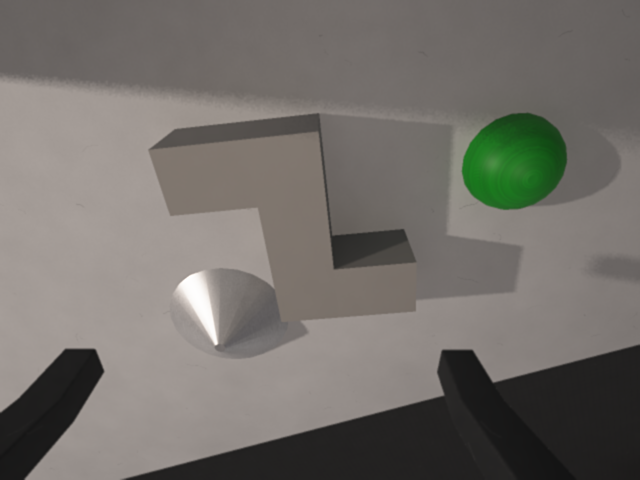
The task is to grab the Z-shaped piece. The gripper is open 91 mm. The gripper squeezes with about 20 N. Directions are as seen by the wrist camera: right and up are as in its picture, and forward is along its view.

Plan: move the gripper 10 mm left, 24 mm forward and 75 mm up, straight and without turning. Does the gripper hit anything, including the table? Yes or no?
No

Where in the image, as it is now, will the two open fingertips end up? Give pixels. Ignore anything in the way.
[109, 111] and [385, 110]

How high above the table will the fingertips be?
41 mm

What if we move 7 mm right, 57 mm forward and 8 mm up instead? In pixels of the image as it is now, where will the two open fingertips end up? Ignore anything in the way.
[193, 300] and [413, 300]

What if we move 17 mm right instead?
[163, 360] and [502, 361]

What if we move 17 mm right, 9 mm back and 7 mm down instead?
[146, 403] and [518, 404]
